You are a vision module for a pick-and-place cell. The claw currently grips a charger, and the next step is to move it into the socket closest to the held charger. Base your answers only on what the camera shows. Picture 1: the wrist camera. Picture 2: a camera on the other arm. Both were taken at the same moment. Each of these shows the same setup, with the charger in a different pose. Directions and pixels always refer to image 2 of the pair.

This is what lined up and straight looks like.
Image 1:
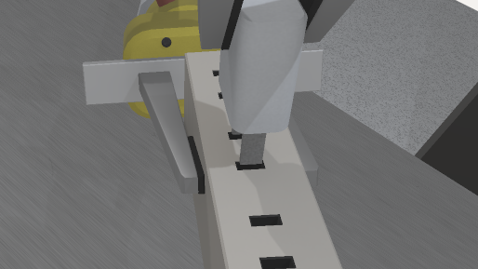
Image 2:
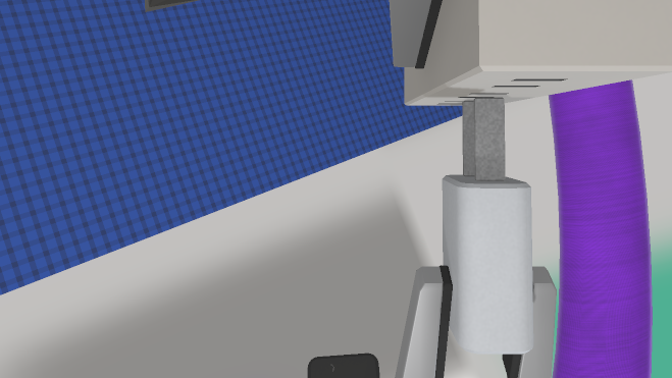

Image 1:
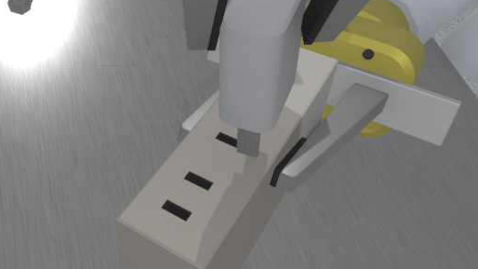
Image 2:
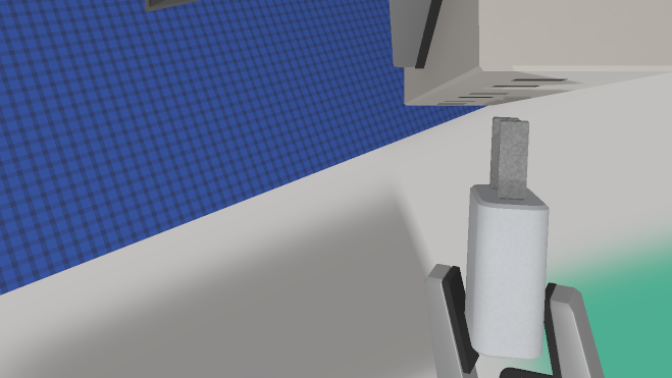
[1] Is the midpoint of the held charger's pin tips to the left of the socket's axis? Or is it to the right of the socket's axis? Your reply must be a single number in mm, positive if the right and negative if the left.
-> 6.3
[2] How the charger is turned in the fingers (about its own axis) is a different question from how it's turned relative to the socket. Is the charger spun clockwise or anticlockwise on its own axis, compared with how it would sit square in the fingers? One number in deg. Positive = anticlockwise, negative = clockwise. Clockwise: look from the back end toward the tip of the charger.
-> -30
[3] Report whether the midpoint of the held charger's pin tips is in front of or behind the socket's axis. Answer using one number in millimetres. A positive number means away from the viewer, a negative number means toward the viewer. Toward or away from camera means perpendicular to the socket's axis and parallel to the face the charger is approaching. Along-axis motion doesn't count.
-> 8.1
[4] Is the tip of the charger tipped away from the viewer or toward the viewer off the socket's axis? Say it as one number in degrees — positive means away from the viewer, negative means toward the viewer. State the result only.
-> -4
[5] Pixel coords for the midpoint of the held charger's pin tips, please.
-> (510, 118)
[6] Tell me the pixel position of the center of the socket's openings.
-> (482, 95)
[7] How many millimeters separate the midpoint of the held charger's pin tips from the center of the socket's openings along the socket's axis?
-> 5.1 mm

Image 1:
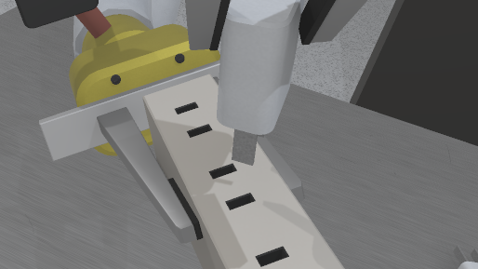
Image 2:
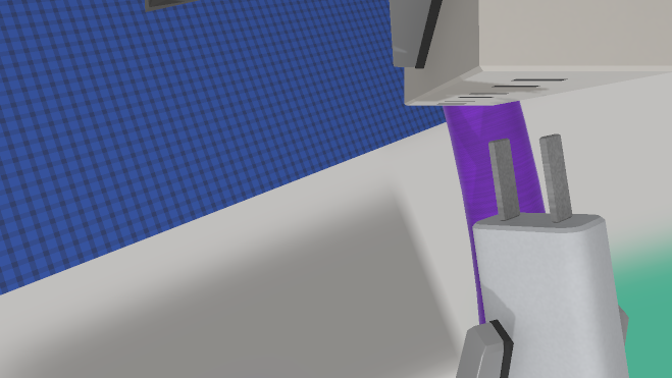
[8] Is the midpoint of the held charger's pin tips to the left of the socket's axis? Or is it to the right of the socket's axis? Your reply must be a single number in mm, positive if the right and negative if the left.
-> 8.8
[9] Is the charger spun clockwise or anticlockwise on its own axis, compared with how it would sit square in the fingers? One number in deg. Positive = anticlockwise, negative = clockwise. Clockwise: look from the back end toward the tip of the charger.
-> -27
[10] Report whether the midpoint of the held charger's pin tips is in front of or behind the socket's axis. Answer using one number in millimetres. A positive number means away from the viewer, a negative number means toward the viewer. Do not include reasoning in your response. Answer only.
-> -1.7
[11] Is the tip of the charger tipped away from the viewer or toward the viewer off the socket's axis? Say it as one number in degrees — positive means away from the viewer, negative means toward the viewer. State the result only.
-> -2
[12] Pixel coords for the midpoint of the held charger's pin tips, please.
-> (523, 137)
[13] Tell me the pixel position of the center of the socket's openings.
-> (482, 95)
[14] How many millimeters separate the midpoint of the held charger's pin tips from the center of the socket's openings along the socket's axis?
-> 9.5 mm
